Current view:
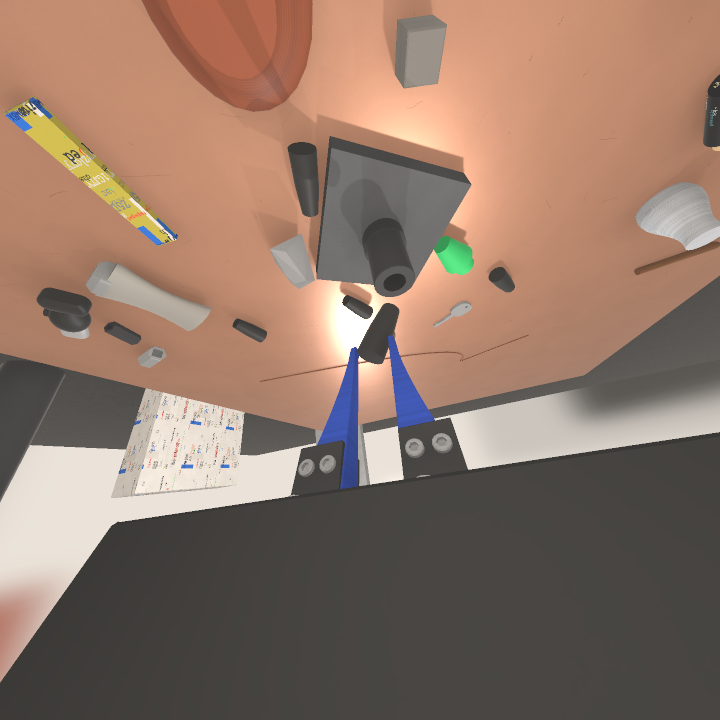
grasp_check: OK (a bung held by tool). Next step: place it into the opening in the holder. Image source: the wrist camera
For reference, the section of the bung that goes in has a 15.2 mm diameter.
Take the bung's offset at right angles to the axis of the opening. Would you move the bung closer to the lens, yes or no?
No

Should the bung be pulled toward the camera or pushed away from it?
pushed

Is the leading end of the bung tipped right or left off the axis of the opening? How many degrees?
right, 30.0°

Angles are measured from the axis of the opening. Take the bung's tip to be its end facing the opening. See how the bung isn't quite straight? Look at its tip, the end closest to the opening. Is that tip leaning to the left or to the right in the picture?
Right

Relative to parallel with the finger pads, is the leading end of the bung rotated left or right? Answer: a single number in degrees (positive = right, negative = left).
30.1
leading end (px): [390, 309]
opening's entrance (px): [394, 282]
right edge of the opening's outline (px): [406, 279]
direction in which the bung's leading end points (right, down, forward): [0.39, -0.85, 0.36]
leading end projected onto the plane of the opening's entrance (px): [383, 280]
